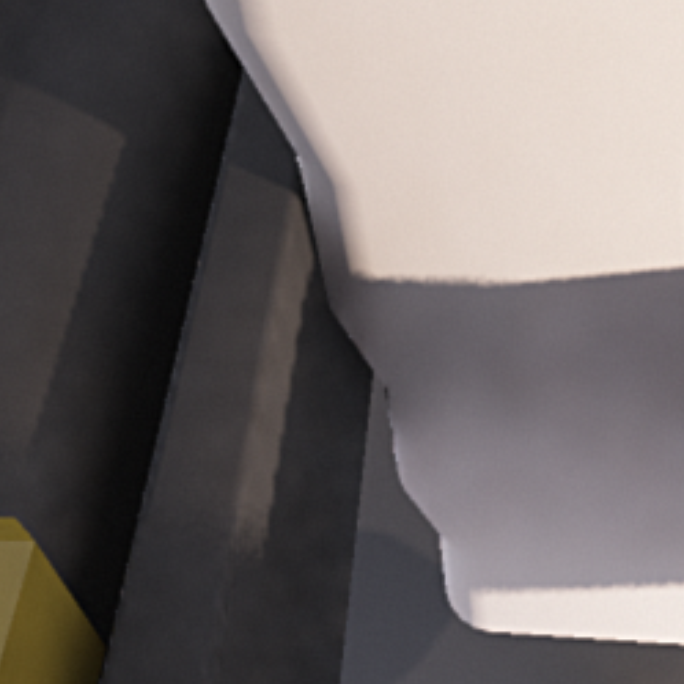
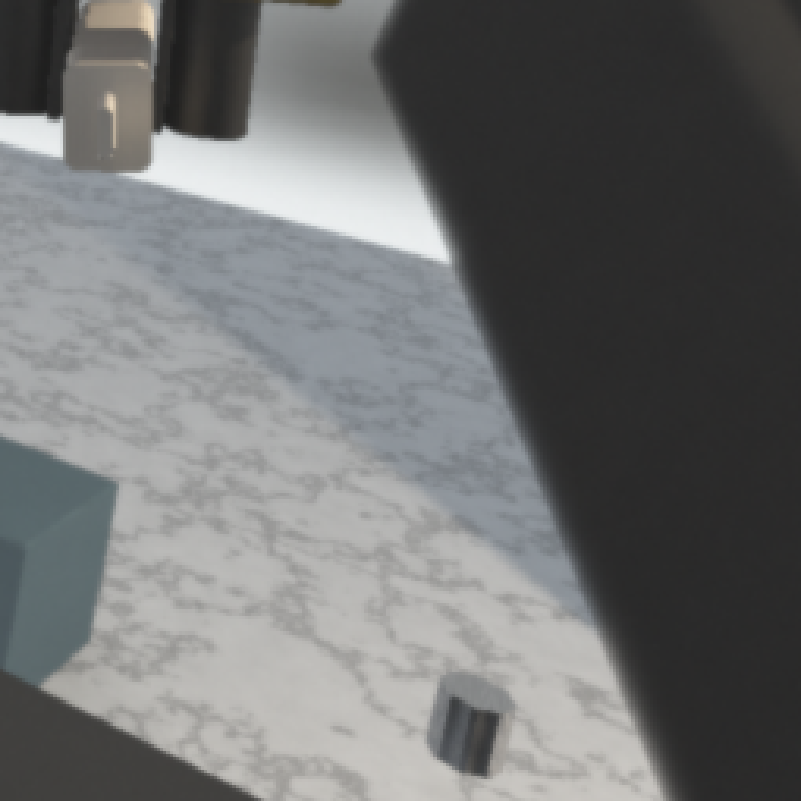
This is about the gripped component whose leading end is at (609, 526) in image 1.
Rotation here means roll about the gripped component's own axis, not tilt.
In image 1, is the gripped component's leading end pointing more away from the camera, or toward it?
away

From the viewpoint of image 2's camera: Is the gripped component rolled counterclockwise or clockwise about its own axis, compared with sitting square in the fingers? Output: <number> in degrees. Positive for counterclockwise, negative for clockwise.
5

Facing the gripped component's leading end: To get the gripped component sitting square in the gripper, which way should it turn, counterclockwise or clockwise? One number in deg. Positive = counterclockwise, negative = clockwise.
-5

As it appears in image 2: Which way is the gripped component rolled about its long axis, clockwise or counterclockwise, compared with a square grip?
counterclockwise
